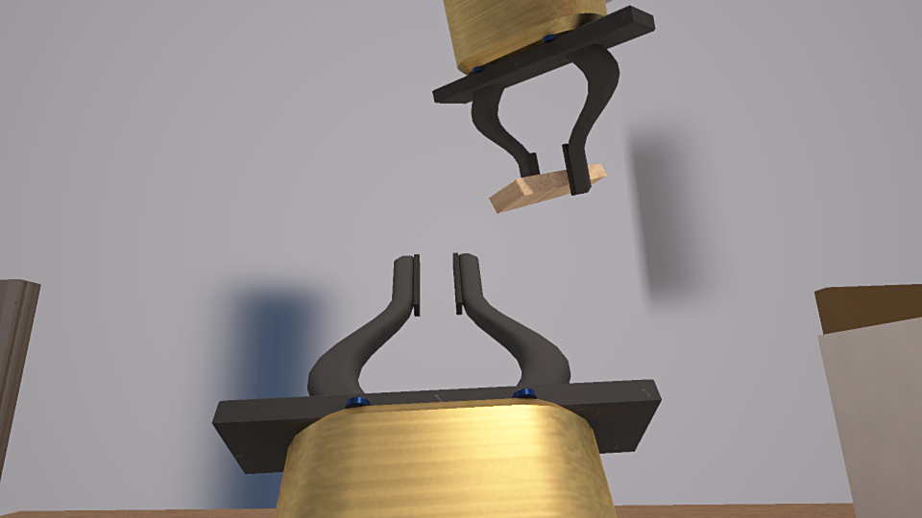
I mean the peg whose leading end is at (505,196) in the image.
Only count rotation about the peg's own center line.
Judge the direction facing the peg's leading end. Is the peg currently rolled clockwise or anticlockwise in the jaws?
Anticlockwise

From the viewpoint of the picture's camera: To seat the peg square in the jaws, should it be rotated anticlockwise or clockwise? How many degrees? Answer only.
19° clockwise

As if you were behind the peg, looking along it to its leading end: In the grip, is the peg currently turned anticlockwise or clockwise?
Clockwise

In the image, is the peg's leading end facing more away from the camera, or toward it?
Toward
